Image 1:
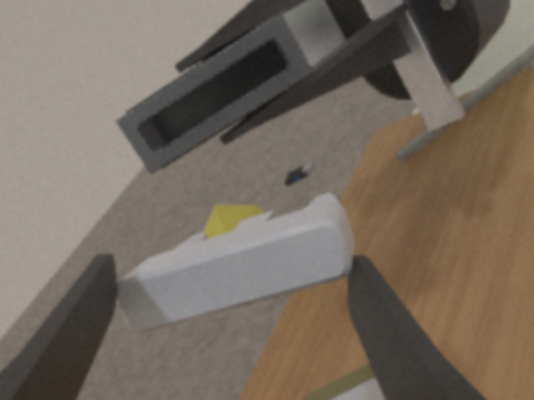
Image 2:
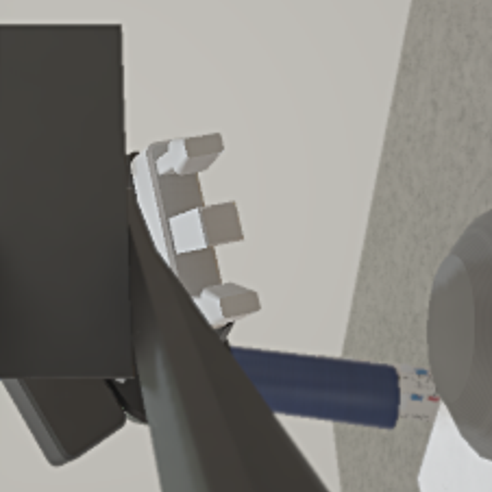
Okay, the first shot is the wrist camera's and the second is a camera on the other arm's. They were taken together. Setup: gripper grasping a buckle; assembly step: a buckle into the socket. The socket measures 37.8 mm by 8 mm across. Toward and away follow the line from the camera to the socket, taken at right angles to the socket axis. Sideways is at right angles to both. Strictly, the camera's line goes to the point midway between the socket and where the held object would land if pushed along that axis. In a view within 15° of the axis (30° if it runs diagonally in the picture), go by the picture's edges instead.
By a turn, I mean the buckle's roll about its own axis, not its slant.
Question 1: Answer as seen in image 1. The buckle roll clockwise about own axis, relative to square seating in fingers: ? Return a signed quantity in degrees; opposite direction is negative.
-20.6
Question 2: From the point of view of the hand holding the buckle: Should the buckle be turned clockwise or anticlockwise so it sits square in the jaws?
Clockwise
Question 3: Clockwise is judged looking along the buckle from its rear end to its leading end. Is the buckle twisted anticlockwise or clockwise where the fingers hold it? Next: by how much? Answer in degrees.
Anticlockwise, 20.6°
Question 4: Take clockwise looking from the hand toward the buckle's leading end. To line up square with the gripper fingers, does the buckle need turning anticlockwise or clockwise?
Clockwise
